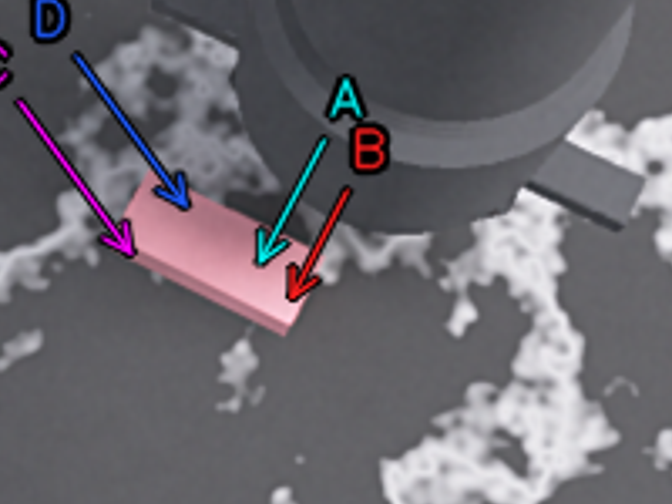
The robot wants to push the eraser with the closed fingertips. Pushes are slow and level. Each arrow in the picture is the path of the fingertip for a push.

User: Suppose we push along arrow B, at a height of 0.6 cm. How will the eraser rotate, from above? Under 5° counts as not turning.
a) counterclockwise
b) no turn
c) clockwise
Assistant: c
